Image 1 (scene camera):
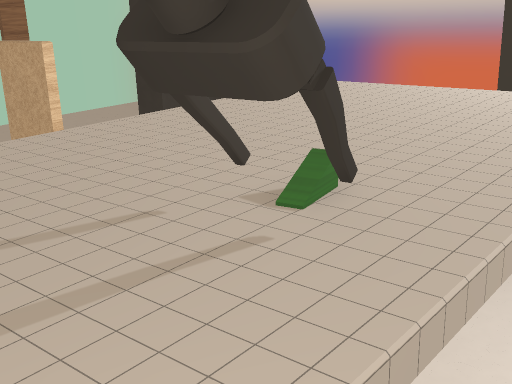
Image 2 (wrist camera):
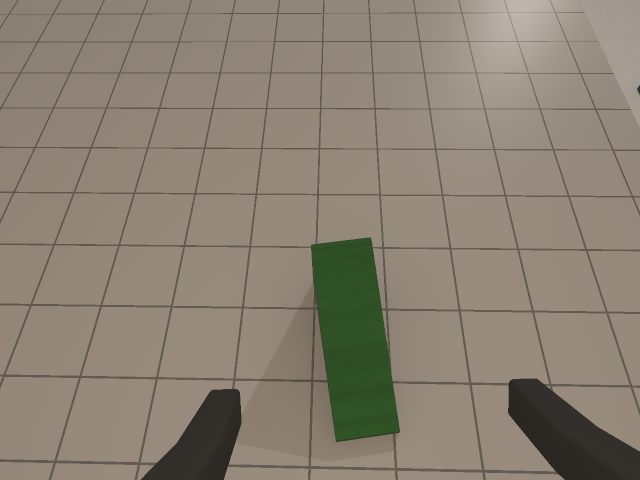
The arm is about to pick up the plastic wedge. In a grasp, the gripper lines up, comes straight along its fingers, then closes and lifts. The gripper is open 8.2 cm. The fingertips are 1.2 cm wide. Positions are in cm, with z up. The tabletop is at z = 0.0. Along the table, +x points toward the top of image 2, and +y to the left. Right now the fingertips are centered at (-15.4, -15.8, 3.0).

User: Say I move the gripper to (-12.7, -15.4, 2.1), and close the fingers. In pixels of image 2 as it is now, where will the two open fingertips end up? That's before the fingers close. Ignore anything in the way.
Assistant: (241, 336) and (473, 328)

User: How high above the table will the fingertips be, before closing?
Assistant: 2.1 cm

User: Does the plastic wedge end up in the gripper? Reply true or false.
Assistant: false
